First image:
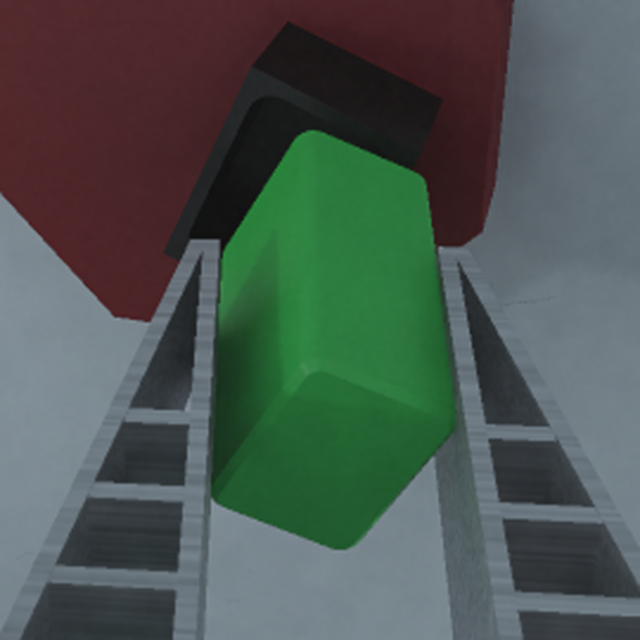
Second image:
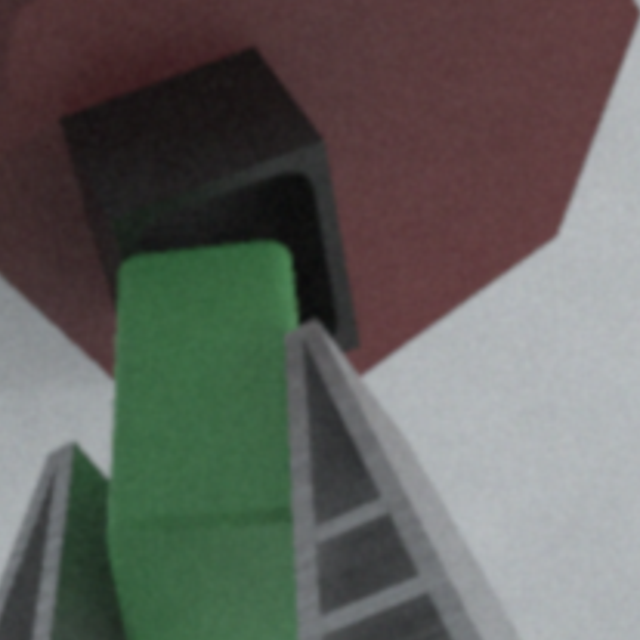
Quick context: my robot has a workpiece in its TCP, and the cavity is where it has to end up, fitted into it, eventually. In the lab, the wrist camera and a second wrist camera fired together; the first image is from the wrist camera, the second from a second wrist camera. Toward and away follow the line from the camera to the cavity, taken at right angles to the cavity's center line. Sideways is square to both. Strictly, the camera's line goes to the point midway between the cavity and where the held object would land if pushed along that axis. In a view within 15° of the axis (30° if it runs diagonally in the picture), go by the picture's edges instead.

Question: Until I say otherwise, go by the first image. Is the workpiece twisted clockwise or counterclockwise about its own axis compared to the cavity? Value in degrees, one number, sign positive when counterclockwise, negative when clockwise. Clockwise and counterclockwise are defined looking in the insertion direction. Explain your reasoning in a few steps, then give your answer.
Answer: Across its tip, its midline runs from x=265, y=195 to x=377, y=242
Matched to the cavity, that would run from x=262, y=198 to x=379, y=238
So it's rolled about 4° clockwise
=> -4
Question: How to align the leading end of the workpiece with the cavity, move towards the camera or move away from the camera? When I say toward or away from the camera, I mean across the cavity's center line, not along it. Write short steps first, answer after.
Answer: The first image: tip at x=321, y=218, cavity at x=286, y=205
The second image: tip at x=214, y=336, cavity at x=241, y=286
Let g be the gap along the axis, d the offset away from the first image's camera, and s the offset to the right in the first image
s ≈ 4.8 mm
In the first image it looks -0.8 mm out along the axis: 0.45 g + 0.89 d - 0.02 s = -0.8
In the second image it looks 3.2 mm out along the axis: 0.68 g - 0.71 d - 0.18 s = 3.2
Solving: g = 3.4 mm, d = -2.5 mm
=> Away
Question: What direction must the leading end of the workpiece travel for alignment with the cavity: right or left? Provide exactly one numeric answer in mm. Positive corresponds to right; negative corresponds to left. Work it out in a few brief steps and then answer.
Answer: Tip at x=321, y=218, cavity at x=286, y=205
Gap along the axis ≈ 3.5 mm
Pushed straight in, it lands at x=326, y=208
Its miss has a component of 37.2 px right
Scale that way ≈ 7.77 px/mm
Offset = 37.2 / 7.77 = 4.8 mm
=> -4.8
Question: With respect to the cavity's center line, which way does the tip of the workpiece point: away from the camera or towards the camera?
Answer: Towards
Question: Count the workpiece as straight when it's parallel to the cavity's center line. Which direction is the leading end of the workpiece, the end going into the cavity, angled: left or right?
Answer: left
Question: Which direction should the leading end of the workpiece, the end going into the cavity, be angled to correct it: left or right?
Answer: right
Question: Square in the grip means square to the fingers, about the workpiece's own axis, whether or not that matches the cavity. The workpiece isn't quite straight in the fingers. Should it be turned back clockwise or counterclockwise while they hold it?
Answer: It should be turned back counterclockwise, 26 degrees.
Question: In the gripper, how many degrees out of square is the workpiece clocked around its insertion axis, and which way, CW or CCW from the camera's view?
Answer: 26° CW
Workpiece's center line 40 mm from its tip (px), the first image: x=329, y=448
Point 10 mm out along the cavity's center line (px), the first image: x=268, y=236
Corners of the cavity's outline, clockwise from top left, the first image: x=258, y=86, x=399, y=158, x=311, y=318, x=181, y=248
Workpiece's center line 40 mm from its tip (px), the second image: x=223, y=602
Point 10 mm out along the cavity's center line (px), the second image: x=274, y=342
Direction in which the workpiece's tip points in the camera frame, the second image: [0.10, -0.57, 0.81]
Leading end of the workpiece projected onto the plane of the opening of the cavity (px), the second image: x=204, y=317
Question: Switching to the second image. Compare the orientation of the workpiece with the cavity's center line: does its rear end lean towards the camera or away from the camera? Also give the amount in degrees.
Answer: Towards, 10°
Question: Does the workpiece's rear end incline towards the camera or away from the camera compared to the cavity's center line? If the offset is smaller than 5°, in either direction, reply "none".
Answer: Towards
